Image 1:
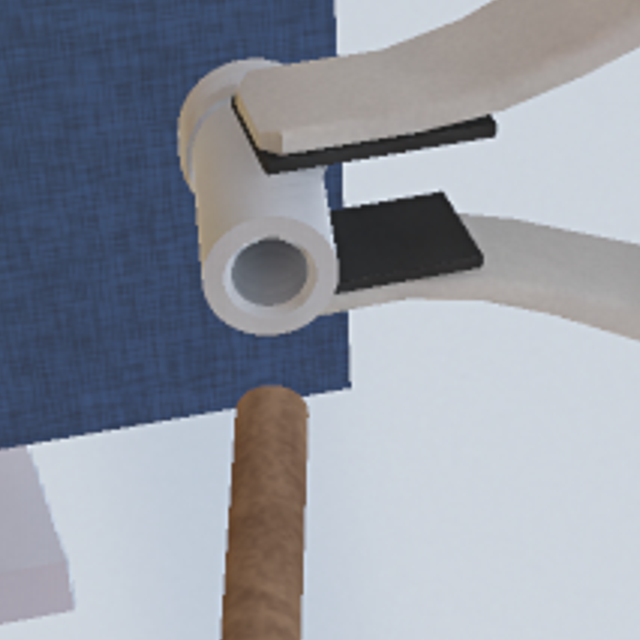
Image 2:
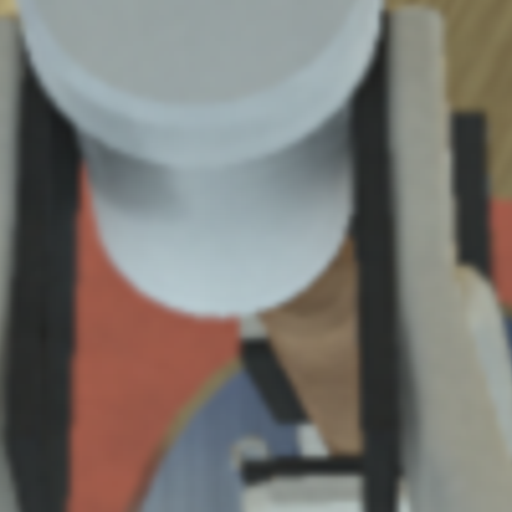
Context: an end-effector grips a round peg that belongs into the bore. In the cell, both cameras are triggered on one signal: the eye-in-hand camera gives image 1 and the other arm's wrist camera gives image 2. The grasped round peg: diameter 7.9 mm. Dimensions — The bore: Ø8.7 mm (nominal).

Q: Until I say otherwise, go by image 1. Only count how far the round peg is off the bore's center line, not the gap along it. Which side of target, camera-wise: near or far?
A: Far.
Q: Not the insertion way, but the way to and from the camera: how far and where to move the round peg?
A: 4.6 mm closer to the camera
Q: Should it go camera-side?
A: Yes.
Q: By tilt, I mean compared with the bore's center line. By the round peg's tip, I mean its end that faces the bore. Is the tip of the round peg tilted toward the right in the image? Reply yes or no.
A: yes
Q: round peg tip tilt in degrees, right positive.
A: 7
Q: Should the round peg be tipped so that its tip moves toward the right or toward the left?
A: Its tip should move toward the left.
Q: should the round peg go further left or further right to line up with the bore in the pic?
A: further right
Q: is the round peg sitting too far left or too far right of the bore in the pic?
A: too far left
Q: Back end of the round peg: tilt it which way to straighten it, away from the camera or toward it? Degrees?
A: Toward the camera, 5°
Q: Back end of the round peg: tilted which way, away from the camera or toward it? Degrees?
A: Away from the camera, 5°
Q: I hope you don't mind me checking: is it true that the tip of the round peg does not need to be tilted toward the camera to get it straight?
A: Yes
